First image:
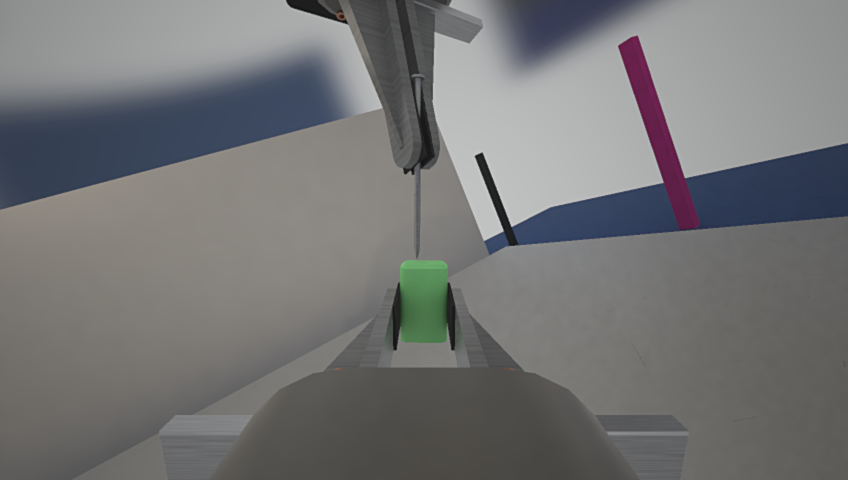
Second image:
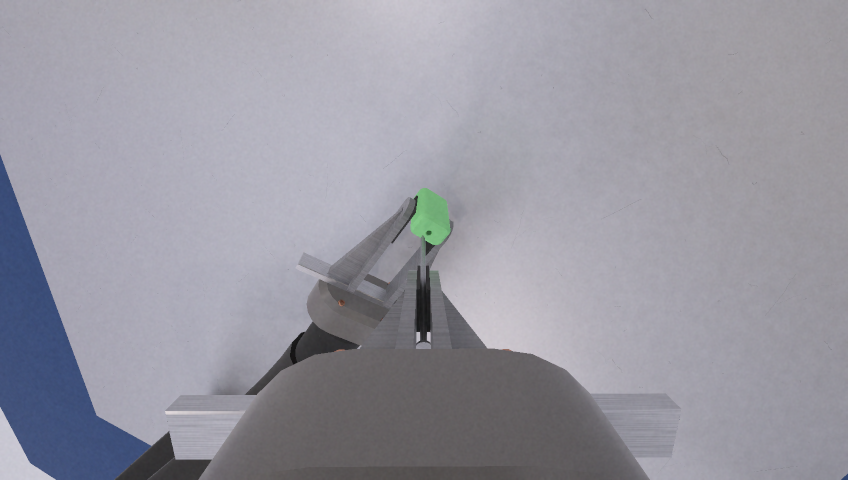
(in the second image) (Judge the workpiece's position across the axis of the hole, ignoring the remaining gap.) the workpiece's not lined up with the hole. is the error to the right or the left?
to the left
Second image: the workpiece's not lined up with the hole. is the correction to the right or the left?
to the right
